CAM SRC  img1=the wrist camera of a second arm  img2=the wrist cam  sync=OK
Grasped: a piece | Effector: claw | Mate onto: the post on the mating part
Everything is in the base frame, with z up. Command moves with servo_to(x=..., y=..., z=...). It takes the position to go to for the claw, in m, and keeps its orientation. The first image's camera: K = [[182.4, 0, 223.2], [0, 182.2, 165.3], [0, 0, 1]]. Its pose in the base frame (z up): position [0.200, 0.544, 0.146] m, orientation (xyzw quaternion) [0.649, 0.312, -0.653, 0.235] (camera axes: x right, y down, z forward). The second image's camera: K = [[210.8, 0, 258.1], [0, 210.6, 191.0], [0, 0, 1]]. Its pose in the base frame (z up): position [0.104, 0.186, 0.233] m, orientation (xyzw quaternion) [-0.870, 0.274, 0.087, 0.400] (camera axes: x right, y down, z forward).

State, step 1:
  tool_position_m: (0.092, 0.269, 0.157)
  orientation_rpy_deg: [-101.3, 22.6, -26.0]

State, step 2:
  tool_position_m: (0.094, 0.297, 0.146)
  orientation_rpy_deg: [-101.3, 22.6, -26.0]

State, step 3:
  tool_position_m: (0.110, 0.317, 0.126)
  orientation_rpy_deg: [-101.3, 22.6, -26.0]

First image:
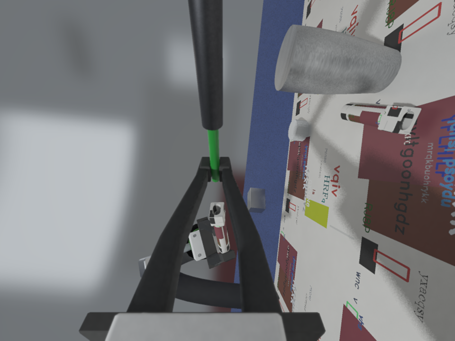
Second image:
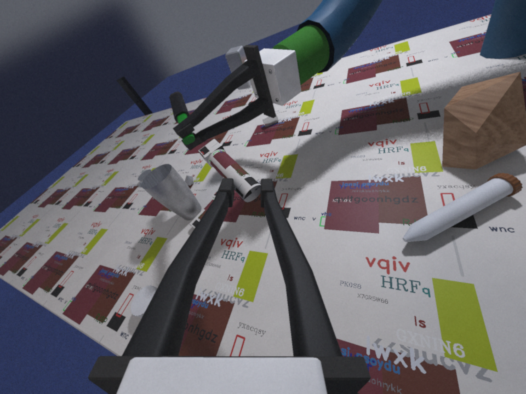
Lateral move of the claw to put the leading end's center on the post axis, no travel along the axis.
servo_to(x=0.094, y=0.318, z=0.127)

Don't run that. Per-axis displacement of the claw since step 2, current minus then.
(0.016, 0.020, -0.020)
